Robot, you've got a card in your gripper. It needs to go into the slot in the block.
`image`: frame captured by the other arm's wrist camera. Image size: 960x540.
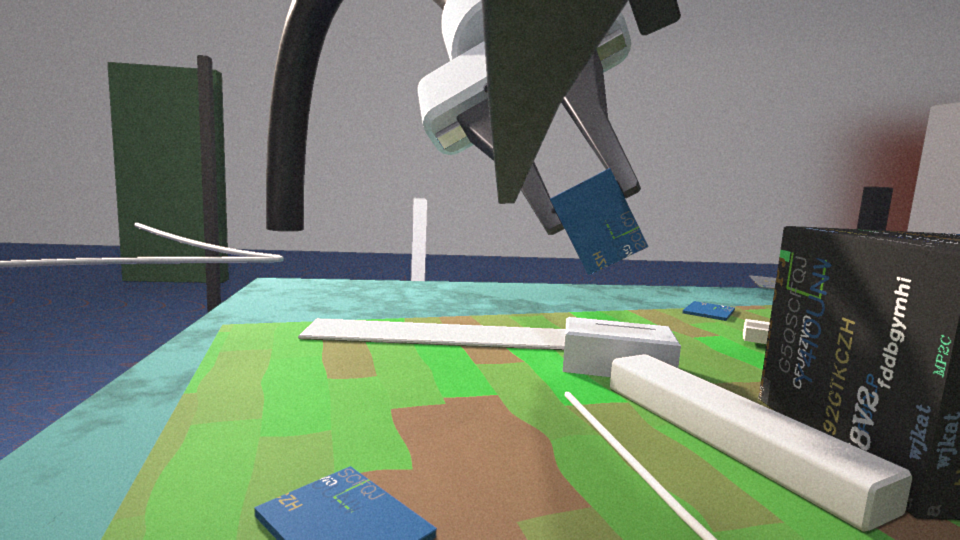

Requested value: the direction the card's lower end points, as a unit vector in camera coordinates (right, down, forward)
[0.46, 0.89, 0.07]
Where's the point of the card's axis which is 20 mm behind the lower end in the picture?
(593, 212)
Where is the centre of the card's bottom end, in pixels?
(617, 261)
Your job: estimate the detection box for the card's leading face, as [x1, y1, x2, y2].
[587, 246, 648, 275]
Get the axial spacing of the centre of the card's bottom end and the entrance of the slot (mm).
29.5
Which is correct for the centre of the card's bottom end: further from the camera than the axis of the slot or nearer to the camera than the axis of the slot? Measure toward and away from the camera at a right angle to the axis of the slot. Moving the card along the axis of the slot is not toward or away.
Nearer
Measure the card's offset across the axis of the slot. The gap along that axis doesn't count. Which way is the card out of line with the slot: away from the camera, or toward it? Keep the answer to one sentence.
It is out of line toward the camera.
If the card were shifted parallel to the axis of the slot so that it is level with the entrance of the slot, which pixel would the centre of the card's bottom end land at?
(610, 337)
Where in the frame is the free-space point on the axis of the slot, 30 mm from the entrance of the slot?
(632, 254)
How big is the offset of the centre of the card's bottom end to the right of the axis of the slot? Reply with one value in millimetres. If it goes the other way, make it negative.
-5.3
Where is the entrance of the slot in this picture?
(625, 326)
